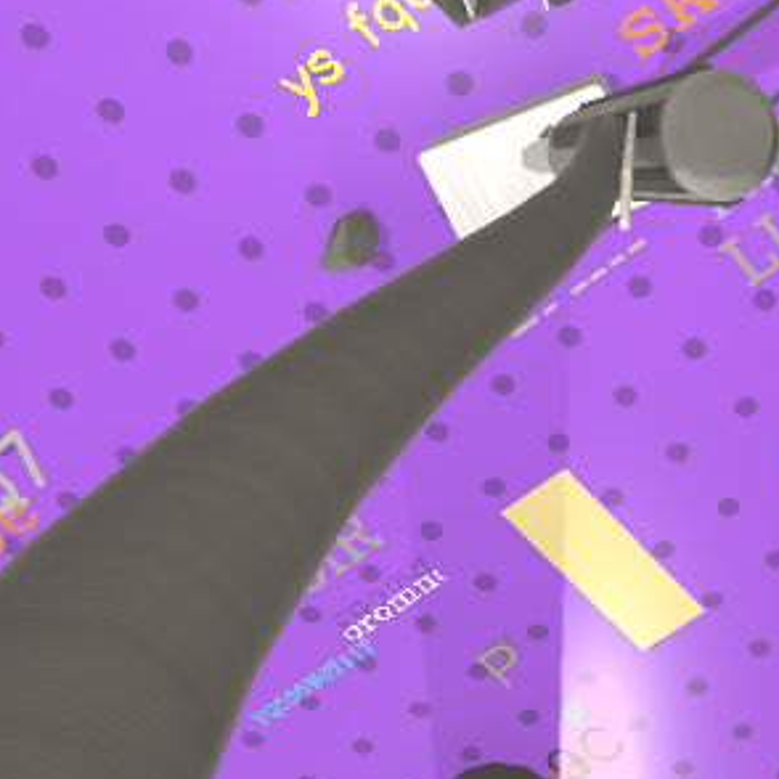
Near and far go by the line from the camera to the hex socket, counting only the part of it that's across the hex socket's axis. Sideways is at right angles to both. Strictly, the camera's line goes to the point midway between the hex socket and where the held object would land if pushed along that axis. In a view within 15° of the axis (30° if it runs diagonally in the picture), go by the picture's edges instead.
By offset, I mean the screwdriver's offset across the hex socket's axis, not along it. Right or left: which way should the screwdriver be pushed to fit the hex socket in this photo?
It should be pushed to the right.
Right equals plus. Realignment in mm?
3.5 mm
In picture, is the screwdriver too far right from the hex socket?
No
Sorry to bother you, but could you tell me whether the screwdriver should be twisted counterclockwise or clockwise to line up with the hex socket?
Counterclockwise
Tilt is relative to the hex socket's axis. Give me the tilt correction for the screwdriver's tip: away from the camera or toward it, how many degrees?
Toward the camera, 30°
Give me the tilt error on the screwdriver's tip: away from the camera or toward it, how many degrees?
Away from the camera, 30°
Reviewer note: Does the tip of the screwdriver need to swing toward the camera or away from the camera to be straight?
The tip needs to swing 30° toward the camera.
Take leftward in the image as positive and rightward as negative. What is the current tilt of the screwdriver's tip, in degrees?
12°
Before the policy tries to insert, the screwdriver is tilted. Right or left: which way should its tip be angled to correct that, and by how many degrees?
Right, 12 degrees
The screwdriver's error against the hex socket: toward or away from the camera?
Away
